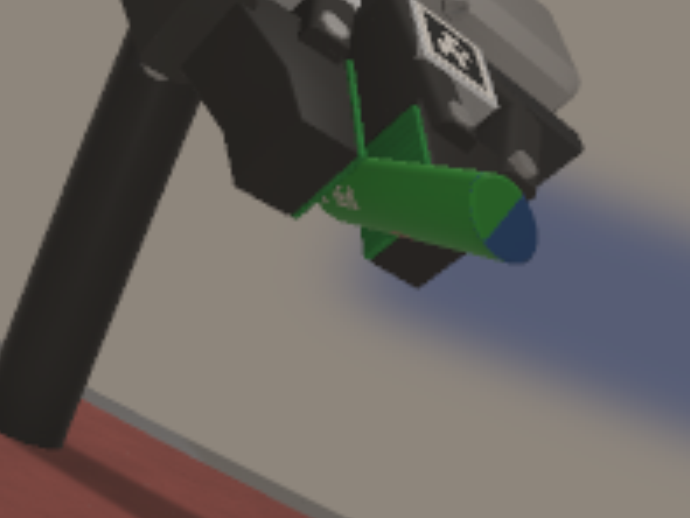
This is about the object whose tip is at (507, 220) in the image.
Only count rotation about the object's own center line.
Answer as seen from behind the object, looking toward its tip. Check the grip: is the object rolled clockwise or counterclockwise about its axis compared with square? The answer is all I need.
counterclockwise
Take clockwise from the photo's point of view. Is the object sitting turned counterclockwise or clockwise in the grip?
clockwise
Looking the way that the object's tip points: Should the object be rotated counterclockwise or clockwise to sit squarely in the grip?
clockwise
